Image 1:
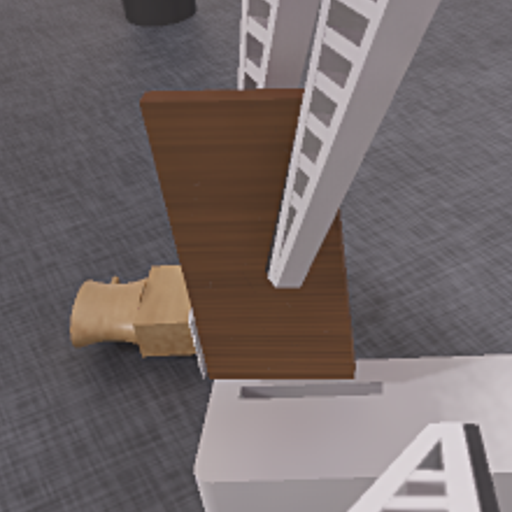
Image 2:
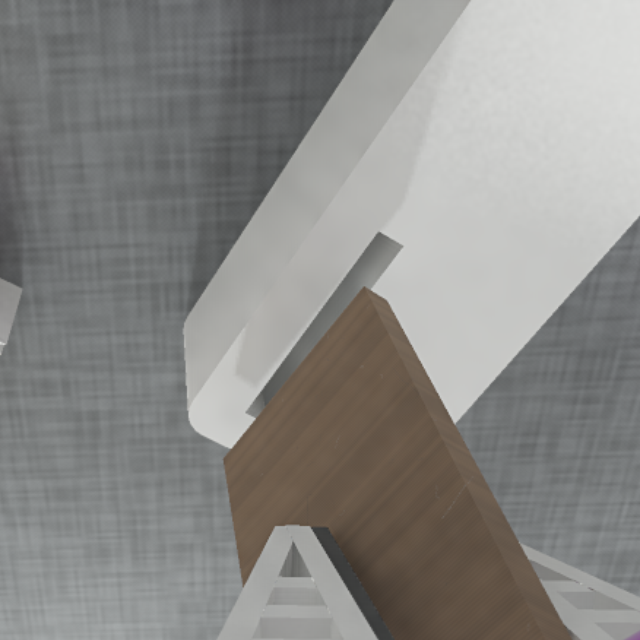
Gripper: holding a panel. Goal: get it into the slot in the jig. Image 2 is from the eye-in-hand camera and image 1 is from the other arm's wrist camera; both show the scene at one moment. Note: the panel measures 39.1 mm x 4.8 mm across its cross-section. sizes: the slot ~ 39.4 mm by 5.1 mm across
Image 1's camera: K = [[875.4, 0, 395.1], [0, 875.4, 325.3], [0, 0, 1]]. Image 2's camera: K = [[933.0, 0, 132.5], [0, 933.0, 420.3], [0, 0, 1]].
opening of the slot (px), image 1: [311, 390]
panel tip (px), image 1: [282, 373]
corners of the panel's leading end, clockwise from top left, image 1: [213, 367], [355, 366], [354, 379], [209, 379]
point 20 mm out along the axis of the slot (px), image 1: [303, 334]
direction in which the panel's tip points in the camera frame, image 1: [0.04, 0.75, 0.66]
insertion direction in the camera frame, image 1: [0.04, 0.77, 0.63]
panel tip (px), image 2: [300, 383]
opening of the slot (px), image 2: [320, 333]
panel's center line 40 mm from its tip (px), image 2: [348, 536]
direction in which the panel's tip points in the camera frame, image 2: [-0.01, -0.54, 0.84]
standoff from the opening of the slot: 7 mm
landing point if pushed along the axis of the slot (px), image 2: [295, 364]
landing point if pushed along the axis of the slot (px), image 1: [285, 390]
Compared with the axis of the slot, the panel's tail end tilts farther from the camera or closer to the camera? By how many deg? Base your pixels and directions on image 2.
farther, 1°
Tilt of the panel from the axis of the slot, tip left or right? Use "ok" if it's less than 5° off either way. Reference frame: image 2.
ok
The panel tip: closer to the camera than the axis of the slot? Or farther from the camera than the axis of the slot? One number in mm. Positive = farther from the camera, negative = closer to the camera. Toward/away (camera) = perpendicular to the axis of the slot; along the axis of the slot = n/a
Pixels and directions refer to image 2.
4
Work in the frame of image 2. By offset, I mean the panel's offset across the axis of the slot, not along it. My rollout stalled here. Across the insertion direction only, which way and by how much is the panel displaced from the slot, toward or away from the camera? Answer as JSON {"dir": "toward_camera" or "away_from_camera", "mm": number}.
{"dir": "away_from_camera", "mm": 4}
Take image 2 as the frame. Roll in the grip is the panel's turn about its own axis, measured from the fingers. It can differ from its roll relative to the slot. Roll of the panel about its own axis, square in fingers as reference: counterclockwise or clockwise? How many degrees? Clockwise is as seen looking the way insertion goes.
clockwise, 32°
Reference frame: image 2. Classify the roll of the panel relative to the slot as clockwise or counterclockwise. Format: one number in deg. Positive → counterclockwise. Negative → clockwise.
-3
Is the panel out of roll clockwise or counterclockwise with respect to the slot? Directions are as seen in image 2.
clockwise
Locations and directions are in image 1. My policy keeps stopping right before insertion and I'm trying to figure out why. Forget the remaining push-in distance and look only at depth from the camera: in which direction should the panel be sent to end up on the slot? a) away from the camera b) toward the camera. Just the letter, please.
b
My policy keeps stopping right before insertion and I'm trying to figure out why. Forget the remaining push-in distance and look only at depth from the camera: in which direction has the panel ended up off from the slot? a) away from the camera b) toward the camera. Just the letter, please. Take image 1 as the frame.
a
